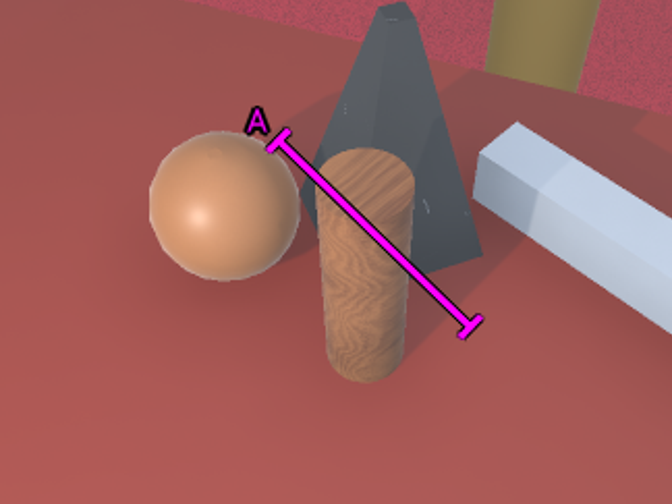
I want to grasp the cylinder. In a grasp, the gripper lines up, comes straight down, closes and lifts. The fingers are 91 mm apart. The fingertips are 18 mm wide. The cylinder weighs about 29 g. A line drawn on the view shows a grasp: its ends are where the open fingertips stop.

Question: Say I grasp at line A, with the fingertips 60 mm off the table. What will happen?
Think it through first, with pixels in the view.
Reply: Open fingertips: (278, 140) and (470, 326)
Way in: clear.
The fingers overlap it by 25 mm from their tips.
Width at the pads: 27 mm
Once gripped, the pads press on it head-on.
Weight: about 29 g
Center of mass: (365, 277), 5 mm horizontally from the middle of where it's gripped
The pads can hold that.
Answer: It's held firmly, and lifts cleanly.
